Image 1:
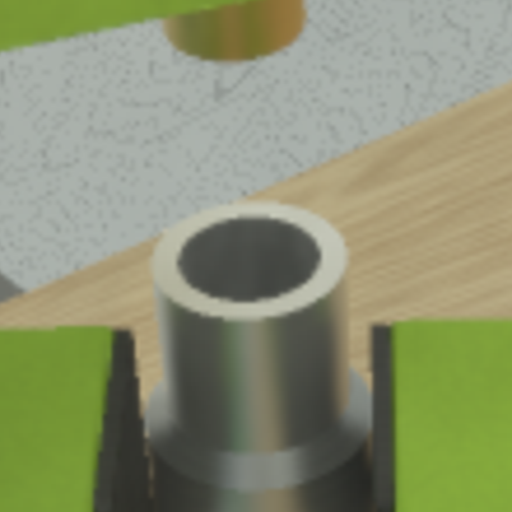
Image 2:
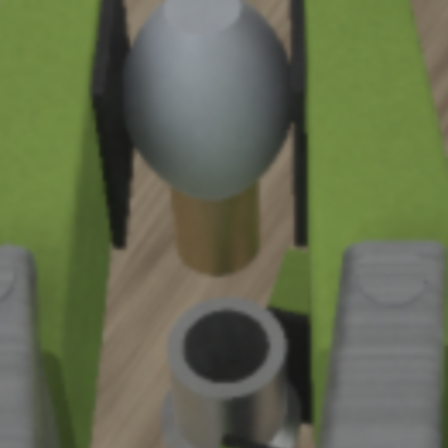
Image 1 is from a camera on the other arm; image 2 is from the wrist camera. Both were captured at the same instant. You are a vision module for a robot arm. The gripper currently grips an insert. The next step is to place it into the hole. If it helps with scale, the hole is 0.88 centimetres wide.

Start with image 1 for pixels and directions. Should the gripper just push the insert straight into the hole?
Yes. It's lined up and straight, so push it straight in.
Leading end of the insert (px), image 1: [234, 26]
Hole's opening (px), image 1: [249, 258]
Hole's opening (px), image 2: [225, 346]
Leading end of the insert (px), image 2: [218, 243]
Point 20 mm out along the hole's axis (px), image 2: [216, 217]
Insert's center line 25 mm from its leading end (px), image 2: [205, 51]
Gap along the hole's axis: 16.3 mm
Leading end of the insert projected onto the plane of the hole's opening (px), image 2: [225, 346]
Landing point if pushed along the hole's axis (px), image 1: [249, 258]
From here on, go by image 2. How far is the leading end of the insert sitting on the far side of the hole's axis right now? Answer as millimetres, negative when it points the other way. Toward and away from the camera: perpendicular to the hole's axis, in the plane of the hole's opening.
0.0
